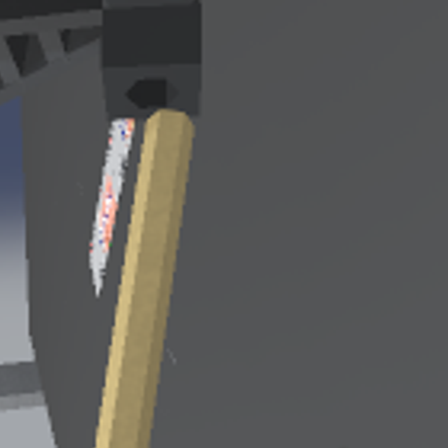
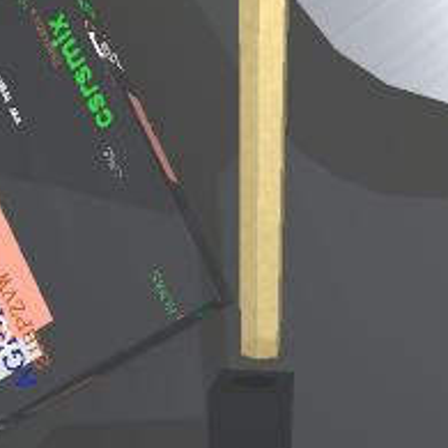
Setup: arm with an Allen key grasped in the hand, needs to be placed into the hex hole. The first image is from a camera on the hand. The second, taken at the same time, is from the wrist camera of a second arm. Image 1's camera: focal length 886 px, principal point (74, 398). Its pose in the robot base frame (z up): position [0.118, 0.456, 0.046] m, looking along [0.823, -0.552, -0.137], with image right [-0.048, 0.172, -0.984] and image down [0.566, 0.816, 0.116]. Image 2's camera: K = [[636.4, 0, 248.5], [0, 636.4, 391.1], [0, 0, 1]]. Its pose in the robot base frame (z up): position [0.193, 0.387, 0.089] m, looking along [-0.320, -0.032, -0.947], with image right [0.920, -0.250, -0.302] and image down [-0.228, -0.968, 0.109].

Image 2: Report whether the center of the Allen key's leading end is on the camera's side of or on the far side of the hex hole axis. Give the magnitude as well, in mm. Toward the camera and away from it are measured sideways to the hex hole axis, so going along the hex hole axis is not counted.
far side, 1.7 mm
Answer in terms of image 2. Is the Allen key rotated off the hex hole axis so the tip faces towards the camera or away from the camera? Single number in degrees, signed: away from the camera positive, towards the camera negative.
8
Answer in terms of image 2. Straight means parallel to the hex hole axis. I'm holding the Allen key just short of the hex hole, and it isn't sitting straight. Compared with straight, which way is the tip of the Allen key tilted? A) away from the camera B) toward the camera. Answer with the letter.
A
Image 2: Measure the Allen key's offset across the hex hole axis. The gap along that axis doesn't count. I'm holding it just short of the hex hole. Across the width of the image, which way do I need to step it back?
To the left.
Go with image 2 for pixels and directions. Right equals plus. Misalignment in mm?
0.7 mm
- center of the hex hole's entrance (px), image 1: (152, 93)
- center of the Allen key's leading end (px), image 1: (170, 120)
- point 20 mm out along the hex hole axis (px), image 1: (153, 285)
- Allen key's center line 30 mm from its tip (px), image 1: (126, 419)
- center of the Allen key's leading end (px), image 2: (260, 353)
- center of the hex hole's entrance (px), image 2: (253, 381)
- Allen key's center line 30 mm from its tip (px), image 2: (263, 45)
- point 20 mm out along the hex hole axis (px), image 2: (256, 188)
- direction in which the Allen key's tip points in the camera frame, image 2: [0.00, 0.91, 0.42]
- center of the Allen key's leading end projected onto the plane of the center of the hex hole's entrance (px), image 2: (260, 377)
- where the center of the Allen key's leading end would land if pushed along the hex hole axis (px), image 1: (170, 96)
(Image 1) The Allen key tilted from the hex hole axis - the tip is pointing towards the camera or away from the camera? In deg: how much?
0°
